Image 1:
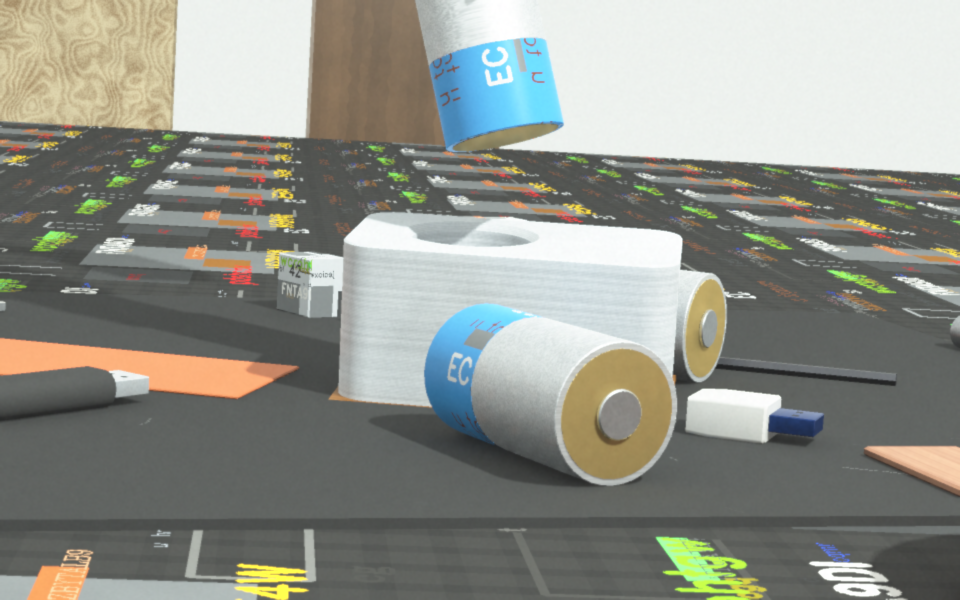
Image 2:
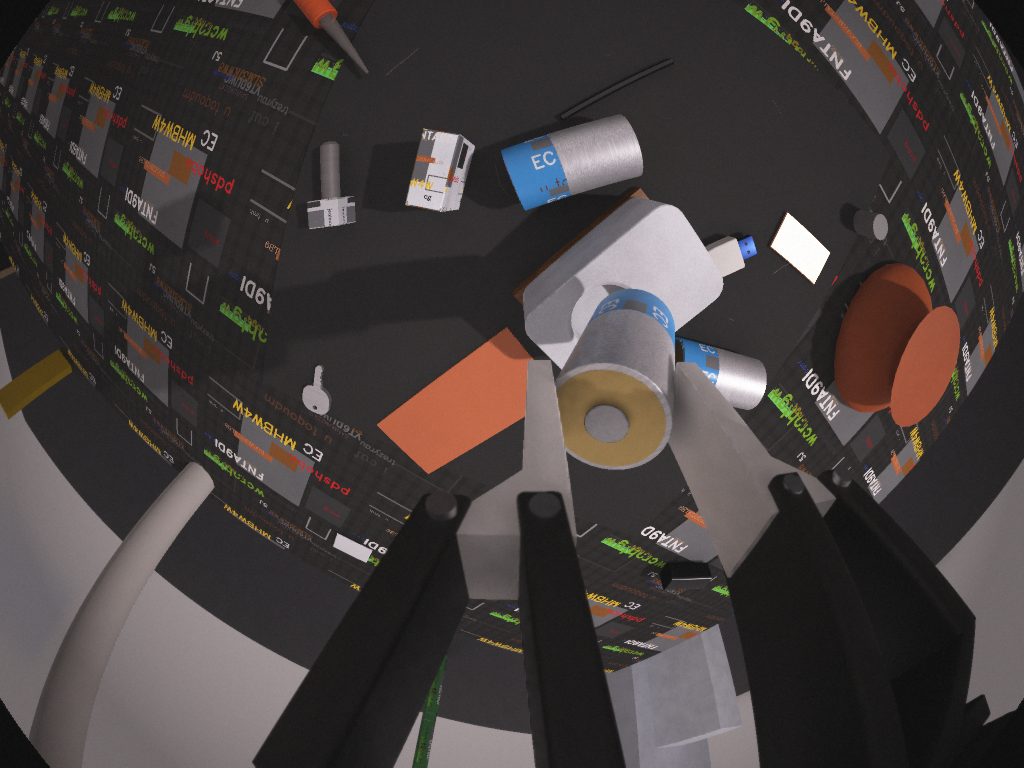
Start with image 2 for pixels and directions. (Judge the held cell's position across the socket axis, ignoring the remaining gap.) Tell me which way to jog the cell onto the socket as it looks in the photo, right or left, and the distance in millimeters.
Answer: Left, 3.3 millimeters
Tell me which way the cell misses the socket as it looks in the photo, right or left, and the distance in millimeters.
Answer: Right, 3.3 millimeters
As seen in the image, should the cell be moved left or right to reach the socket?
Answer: Left
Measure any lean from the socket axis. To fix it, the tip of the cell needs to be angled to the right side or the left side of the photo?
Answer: It needs to be angled to the left side.
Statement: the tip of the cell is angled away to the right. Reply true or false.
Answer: true
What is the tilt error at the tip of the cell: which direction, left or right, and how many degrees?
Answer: Right, 22°
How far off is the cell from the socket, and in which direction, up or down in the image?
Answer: 7.6 mm up
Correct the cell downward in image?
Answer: Yes
